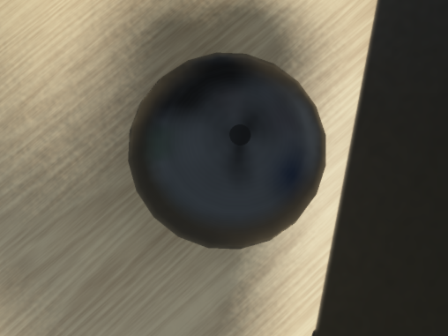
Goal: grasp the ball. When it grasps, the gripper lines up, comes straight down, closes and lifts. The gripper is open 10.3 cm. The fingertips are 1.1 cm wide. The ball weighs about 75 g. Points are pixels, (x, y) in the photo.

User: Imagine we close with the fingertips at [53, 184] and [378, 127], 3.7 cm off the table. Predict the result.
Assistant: It's held firmly, and lifts cleanly.
